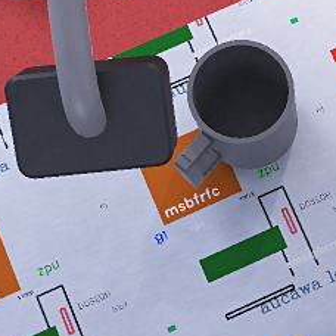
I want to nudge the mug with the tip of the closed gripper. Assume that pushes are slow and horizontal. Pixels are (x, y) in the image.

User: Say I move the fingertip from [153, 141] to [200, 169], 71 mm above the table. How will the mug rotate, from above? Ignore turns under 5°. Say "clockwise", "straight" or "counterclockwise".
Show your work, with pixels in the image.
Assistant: In the image, it goes mostly right.
The center of mass is at [240, 116]. Projected to the push's height, it's at [235, 104].
The push's line passes below the center of mass.
Pushing right, below the center of mass, turns it counterclockwise.
Answer: counterclockwise
